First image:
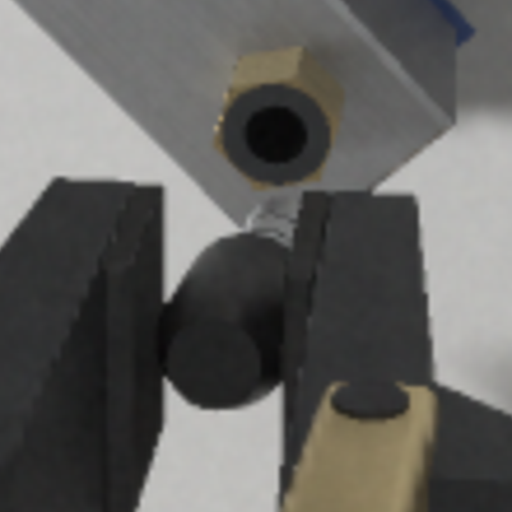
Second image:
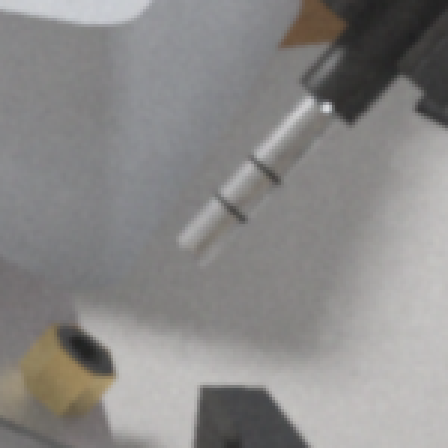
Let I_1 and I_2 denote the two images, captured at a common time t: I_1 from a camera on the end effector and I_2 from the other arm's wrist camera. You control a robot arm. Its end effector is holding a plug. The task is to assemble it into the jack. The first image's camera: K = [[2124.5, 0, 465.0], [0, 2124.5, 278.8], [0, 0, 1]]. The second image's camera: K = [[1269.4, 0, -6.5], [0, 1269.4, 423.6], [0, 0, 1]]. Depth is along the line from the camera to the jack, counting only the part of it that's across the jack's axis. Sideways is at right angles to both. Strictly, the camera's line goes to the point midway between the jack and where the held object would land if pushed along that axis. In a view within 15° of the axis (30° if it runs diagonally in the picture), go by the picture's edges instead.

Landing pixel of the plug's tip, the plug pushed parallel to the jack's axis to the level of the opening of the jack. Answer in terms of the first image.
(299, 133)
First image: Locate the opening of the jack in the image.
(275, 134)
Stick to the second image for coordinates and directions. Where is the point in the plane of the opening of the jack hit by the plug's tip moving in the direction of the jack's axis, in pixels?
(96, 360)
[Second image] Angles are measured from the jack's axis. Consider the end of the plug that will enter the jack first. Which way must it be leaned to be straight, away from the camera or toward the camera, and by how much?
Away from the camera, 14°
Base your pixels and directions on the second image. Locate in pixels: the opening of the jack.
(85, 350)
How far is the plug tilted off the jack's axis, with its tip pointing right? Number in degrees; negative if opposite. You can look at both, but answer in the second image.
-1
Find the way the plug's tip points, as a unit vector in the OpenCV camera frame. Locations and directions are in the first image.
[0.01, -0.22, 0.98]
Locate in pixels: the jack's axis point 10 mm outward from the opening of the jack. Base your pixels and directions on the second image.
(122, 307)
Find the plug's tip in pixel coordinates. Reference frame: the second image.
(189, 254)
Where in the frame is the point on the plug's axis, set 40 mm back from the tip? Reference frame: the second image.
(373, 50)
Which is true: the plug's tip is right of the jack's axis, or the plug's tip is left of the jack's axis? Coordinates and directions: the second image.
right
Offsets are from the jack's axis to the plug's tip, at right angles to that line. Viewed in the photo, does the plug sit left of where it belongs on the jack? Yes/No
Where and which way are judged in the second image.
No
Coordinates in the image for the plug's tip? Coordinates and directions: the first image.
(281, 227)
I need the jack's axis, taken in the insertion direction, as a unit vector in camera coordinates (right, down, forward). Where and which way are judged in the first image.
[0.00, -0.45, 0.89]
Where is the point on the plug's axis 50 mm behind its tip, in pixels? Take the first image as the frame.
(218, 354)
